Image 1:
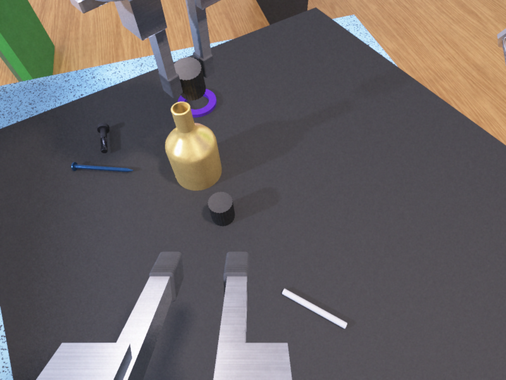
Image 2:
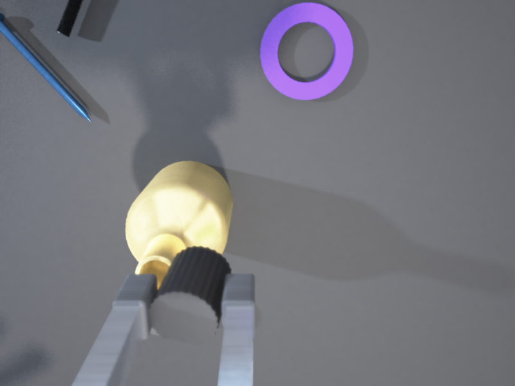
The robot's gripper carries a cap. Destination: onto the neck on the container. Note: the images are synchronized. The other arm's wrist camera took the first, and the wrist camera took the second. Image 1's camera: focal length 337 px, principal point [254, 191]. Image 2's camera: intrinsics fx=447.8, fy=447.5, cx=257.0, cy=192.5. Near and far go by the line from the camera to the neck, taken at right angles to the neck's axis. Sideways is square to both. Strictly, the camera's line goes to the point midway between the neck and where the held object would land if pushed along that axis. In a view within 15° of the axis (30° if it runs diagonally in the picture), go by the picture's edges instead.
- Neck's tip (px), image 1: [180, 108]
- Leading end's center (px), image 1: [192, 89]
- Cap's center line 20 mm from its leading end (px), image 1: [187, 70]
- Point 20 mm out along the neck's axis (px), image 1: [174, 86]
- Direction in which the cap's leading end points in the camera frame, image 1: [0.01, 0.37, 0.93]
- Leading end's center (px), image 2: [201, 271]
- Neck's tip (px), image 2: [156, 275]
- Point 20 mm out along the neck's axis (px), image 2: [141, 307]
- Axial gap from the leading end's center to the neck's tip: 5 mm
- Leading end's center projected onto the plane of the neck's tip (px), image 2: [203, 264]
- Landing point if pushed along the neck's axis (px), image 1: [193, 94]

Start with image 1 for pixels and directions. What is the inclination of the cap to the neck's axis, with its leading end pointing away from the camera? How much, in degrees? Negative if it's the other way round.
12

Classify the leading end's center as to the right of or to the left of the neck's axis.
Right

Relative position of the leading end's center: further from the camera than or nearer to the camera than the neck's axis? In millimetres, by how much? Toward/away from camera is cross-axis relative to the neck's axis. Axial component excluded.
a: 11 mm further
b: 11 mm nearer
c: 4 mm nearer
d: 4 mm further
a

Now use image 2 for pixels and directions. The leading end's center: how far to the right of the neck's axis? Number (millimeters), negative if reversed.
14

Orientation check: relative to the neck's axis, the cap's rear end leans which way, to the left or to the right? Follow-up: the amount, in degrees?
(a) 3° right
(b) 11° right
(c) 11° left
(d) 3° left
d
